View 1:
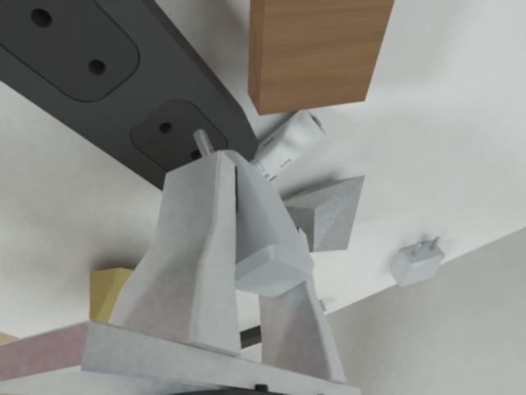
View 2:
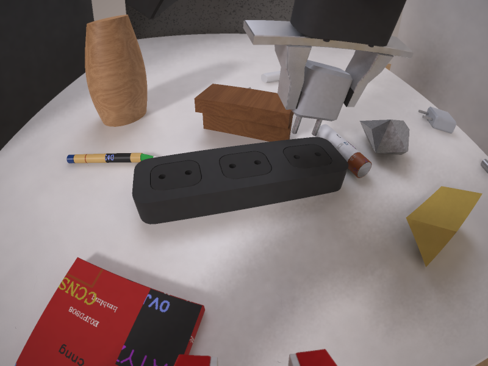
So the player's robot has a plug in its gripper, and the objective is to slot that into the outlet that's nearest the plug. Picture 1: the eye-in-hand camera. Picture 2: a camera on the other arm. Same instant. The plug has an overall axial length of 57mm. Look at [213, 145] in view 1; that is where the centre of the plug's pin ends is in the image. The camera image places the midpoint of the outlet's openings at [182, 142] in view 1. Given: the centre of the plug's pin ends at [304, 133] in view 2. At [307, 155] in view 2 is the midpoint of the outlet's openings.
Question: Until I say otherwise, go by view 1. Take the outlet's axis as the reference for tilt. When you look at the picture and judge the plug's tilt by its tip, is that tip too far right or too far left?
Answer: The tip is too far left.
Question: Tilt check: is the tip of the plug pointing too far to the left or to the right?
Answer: left
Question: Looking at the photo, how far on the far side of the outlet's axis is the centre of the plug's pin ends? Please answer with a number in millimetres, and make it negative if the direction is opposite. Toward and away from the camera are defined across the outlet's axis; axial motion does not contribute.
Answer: -4.9
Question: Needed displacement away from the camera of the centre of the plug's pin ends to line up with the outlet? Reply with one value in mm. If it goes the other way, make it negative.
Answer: 4.9
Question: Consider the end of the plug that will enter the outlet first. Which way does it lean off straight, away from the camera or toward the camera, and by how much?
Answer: Toward the camera, 9.8°
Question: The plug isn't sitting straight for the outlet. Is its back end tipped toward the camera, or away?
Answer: Away
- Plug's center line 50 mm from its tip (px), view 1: [265, 260]
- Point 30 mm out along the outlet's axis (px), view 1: [195, 194]
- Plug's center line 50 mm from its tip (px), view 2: [324, 75]
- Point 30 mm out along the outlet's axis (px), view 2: [314, 122]
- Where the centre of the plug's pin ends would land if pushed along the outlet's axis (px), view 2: [301, 146]
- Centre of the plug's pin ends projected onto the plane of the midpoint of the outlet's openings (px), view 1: [206, 125]
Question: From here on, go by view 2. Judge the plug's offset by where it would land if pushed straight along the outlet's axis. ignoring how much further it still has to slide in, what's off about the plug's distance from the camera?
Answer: it's too far
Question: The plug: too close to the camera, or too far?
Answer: Too far
